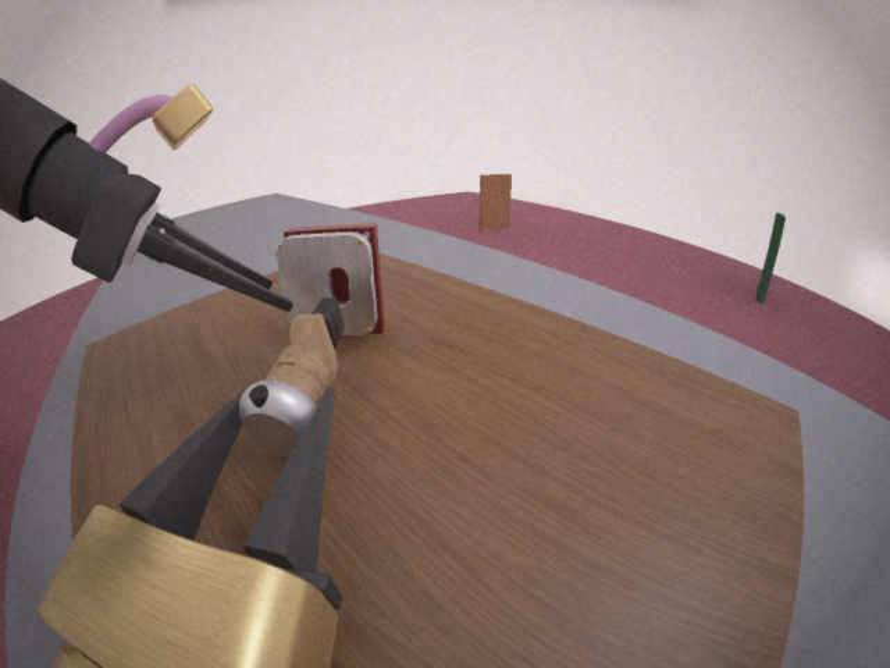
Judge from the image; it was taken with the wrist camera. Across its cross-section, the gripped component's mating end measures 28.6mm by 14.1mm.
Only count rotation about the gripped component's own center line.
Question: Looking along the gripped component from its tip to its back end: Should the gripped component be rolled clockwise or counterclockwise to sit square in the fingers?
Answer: counterclockwise
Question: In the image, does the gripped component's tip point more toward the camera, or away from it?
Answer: away
